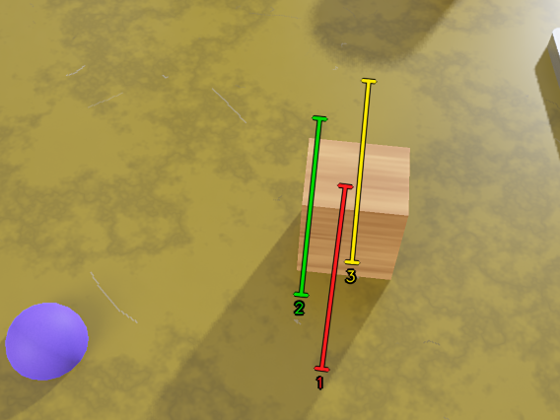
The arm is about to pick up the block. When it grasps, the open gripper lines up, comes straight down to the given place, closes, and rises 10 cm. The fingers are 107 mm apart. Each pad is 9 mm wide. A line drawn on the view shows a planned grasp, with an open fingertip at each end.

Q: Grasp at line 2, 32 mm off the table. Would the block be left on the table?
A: No.
